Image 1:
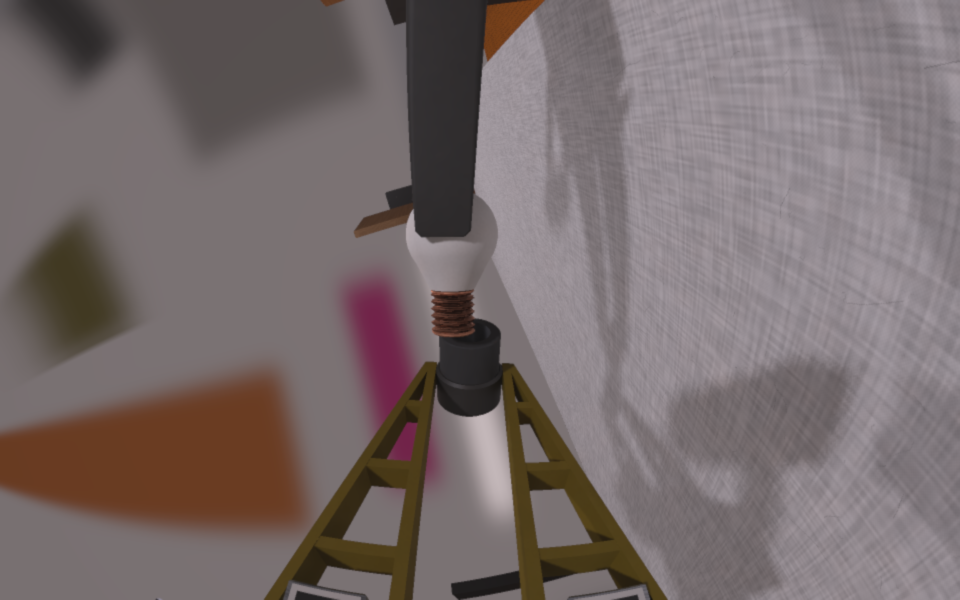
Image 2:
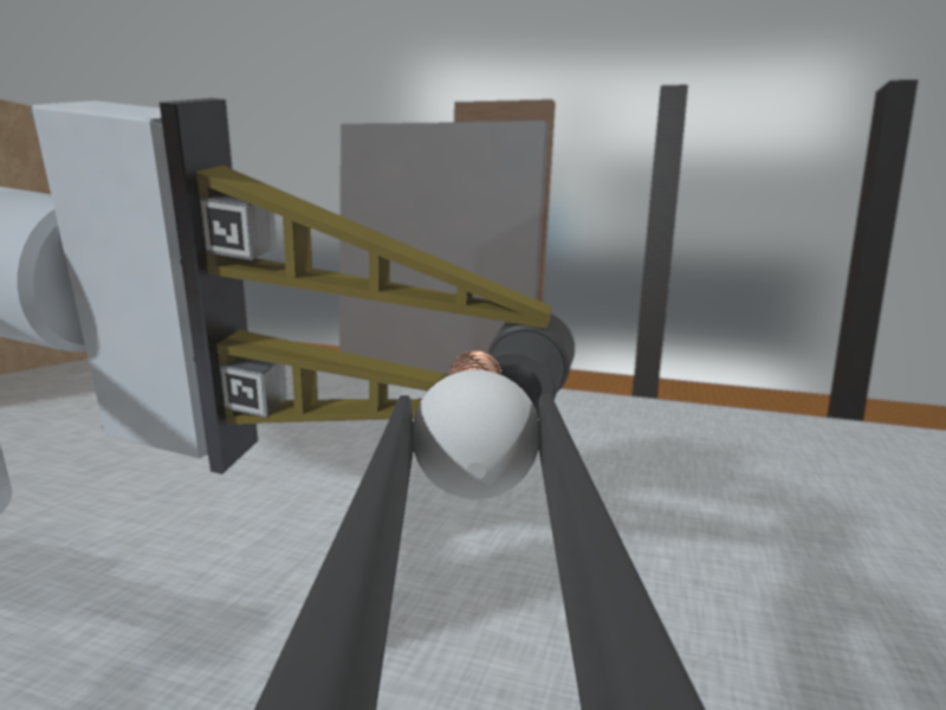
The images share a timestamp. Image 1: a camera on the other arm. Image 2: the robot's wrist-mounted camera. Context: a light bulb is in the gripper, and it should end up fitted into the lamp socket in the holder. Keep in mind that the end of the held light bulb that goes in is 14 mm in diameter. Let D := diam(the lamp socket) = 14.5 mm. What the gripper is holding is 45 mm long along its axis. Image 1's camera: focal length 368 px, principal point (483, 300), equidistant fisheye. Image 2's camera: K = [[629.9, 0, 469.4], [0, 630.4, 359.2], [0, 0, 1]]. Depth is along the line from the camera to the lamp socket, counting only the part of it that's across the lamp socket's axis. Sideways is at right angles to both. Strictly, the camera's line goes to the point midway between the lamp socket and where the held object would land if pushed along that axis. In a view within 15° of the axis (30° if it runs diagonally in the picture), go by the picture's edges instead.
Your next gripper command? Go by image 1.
Tilt the light bulb's rear end 16° nearer to the camera, pivoting on its leading end. Move the light bulb 5.6 mm to the right and 10.4 mm further from the camera. Then push it straight in.
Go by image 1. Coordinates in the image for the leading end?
(453, 332)
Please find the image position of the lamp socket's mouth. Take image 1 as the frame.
(470, 331)
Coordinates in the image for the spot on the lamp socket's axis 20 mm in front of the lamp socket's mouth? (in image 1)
(471, 278)
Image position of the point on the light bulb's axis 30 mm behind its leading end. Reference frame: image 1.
(451, 237)
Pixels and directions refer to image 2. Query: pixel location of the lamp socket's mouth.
(516, 388)
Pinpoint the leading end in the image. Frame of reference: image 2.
(475, 373)
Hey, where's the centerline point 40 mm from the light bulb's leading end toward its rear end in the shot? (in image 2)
(476, 456)
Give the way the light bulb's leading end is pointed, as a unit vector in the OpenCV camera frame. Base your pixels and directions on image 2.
[0.00, -0.42, 0.91]
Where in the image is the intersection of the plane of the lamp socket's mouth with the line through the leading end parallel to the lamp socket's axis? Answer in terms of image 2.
(480, 364)
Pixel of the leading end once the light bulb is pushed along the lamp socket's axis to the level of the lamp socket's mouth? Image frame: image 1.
(453, 347)
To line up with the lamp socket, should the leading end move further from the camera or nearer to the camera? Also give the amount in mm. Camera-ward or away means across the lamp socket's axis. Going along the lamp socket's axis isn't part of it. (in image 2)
Further, 1.4 mm
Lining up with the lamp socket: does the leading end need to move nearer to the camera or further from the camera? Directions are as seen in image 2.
Further
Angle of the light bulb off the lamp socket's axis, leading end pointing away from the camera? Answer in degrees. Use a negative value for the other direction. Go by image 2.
7
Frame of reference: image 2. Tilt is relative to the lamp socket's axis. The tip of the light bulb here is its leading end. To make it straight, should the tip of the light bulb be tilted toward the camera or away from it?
The tip should be tilted 7° toward the camera.
